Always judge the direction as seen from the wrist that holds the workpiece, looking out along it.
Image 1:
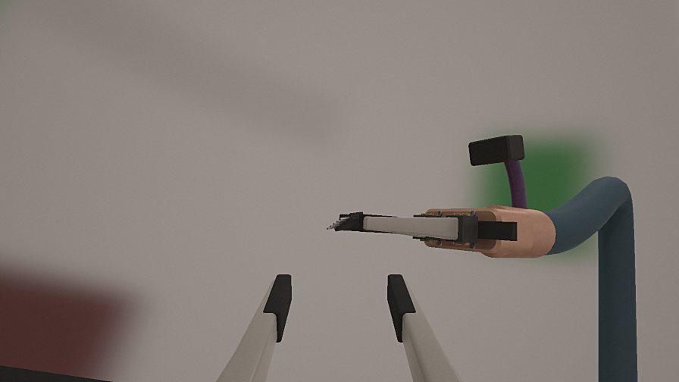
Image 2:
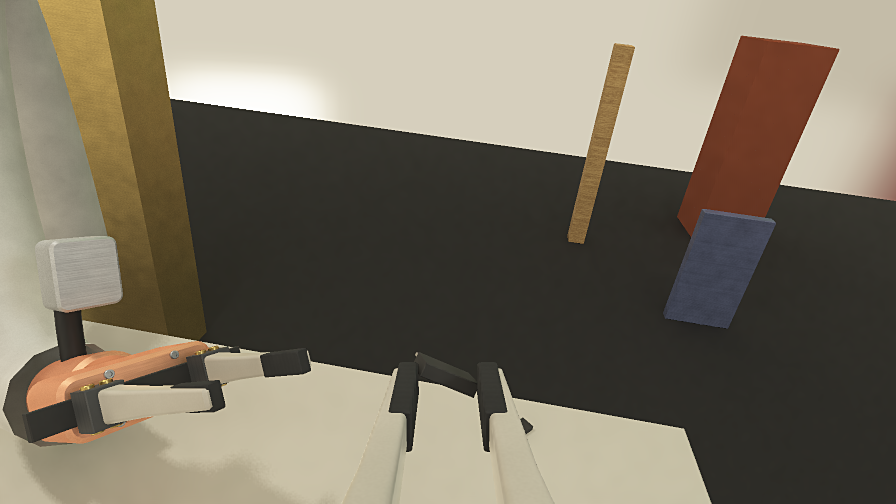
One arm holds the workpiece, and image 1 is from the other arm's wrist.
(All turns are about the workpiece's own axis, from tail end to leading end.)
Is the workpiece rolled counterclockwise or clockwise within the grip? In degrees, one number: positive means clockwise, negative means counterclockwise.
+26
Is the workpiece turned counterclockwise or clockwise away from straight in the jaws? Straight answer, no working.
clockwise
